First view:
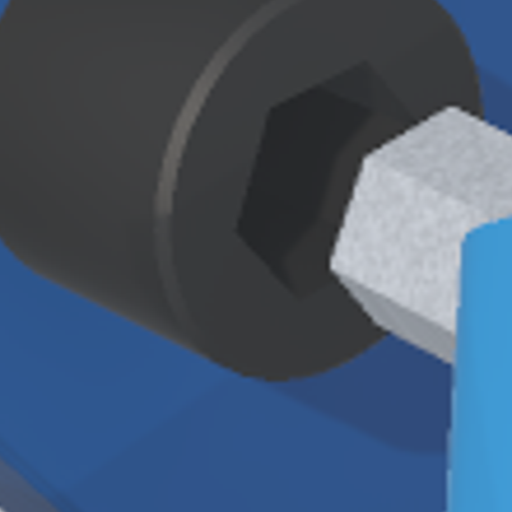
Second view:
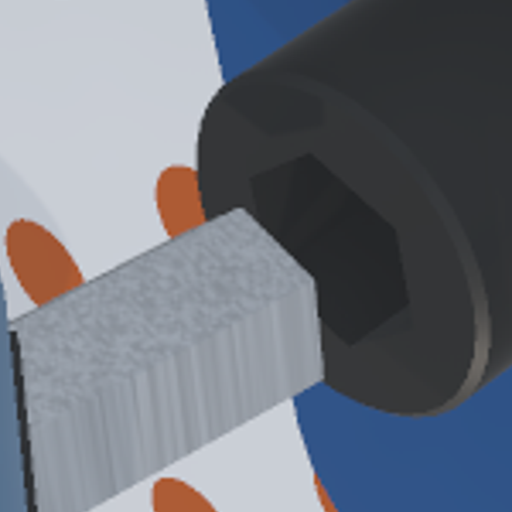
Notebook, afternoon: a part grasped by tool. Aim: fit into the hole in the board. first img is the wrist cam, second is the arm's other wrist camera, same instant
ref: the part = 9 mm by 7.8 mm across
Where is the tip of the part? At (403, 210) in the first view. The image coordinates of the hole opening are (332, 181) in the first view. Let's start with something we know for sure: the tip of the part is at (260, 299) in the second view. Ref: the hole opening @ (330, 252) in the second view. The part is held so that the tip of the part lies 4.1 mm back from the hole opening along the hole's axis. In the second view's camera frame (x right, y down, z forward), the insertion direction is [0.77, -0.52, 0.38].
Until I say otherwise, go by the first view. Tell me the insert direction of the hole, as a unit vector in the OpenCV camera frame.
[-0.75, -0.32, 0.58]

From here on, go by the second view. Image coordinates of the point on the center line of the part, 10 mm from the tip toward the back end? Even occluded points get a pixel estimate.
(79, 396)

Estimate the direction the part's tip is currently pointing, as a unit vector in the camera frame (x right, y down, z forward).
[0.79, -0.42, 0.45]

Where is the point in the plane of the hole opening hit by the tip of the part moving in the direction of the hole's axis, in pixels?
(329, 251)

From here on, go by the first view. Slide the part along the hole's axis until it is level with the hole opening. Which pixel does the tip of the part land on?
(333, 179)

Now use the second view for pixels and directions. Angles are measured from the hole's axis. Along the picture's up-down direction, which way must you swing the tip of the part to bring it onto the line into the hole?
Upward

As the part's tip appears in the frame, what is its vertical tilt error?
Tip tilted down

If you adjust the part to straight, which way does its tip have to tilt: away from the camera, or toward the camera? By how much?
Toward the camera, 4.9 degrees

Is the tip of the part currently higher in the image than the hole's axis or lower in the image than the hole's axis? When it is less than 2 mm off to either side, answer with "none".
none
